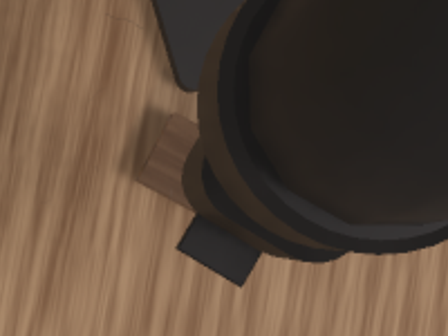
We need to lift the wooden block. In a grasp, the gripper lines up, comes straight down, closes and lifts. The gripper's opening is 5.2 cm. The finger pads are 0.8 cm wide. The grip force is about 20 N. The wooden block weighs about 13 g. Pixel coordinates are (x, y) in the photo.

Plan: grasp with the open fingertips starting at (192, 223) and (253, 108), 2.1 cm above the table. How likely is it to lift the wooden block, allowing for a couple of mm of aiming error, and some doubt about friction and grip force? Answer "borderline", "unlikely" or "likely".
borderline
